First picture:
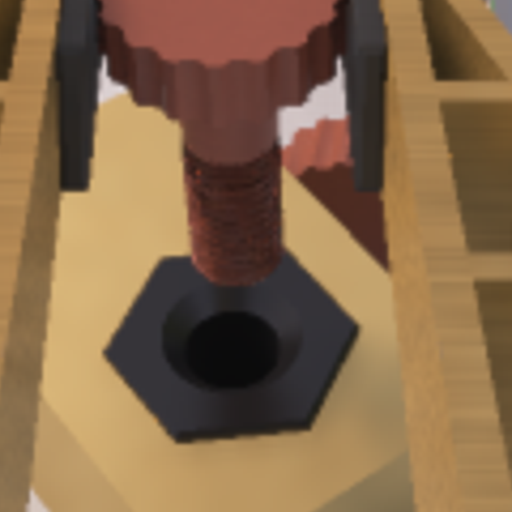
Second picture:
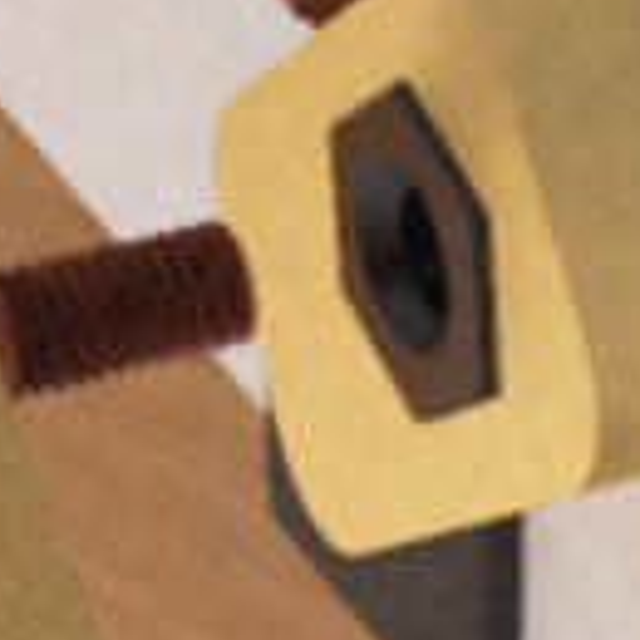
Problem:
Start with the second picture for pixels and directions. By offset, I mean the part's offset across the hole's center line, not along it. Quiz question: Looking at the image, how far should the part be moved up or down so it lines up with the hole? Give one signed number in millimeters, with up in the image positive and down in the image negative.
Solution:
-1.0 mm
